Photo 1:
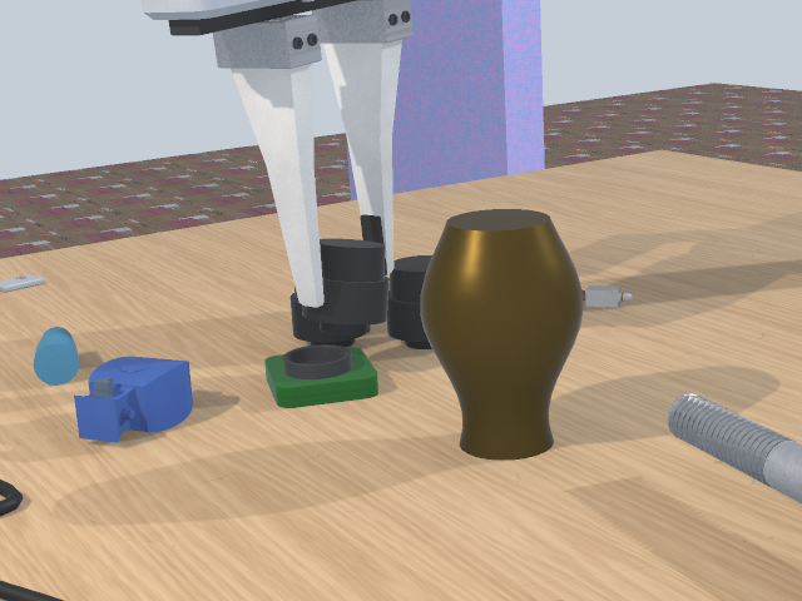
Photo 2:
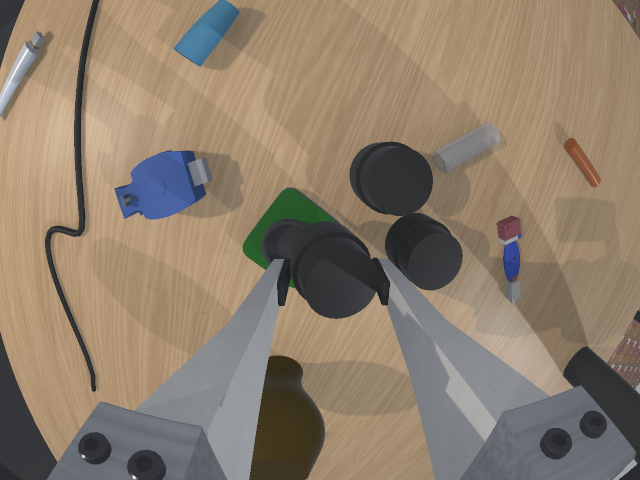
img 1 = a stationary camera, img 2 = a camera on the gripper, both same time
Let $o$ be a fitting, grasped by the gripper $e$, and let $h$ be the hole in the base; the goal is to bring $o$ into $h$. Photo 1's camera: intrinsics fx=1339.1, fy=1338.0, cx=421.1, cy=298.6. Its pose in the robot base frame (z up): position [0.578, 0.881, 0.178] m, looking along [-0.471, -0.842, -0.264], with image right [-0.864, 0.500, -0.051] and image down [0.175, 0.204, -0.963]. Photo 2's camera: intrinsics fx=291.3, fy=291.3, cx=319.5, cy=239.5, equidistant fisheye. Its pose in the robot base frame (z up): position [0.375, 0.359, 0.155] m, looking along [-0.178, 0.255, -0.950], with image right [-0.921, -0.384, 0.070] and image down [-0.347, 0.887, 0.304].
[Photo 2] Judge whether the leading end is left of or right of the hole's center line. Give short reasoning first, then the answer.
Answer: Leading end at [320, 252], hole at [288, 247]
Gap along the axis ≈ 5.6 mm
Pushed straight in, it lands at [319, 248]
Its miss has a component of 31.7 px right
Scale that way ≈ 1.96 px/mm
Offset = 31.7 / 1.96 = 16.2 mm
So: Right
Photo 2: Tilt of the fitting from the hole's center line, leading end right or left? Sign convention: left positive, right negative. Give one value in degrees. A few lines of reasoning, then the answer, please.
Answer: Leading end at [320, 252]
30 mm back along its center line: [338, 278]
If it were straight, that would be at [326, 277]
The difference has a component of 12.1 px right
At about 2.48 px/mm, that's 12.1 / 2.48 = 4.9 mm
Its rear end leans asin(4.9 / 30) = 9° that way, so its leading end points left
So: 9
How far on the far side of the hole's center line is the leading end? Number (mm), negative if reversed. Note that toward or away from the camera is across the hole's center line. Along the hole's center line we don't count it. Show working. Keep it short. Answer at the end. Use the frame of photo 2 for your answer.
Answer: Photo 2: leading end at [320, 252], hole at [288, 247]
Photo 1: leading end at [343, 331], hole at [317, 354]
Let g be the gap along the axis, d the offset away from photo 2's camera, and s the offset to the right in photo 2
s ≈ 16.2 mm
In photo 2 it looks 0.6 mm out along the axis: 0.33 g + 0.93 d - 0.16 s = 0.6
In photo 1 it looks 8.7 mm out along the axis: 0.95 g - 0.2 d + 0.23 s = 8.7
Solving: g = 5.5 mm, d = 1.5 mm
So: 1.5
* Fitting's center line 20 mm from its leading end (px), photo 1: [346, 283]
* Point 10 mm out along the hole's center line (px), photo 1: [315, 331]
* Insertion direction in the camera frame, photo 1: [0.05, 0.96, 0.26]
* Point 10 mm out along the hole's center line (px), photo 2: [287, 254]
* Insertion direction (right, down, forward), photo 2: [-0.07, -0.30, 0.95]
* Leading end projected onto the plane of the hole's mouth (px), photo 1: [344, 344]
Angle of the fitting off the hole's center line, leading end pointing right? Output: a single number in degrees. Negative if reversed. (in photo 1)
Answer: -7
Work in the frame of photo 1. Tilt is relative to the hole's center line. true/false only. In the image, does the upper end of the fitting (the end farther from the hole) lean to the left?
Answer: false
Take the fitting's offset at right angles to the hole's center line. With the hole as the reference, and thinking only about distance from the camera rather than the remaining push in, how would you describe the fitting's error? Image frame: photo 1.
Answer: Further from the camera than the target
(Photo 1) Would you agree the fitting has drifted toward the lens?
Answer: No
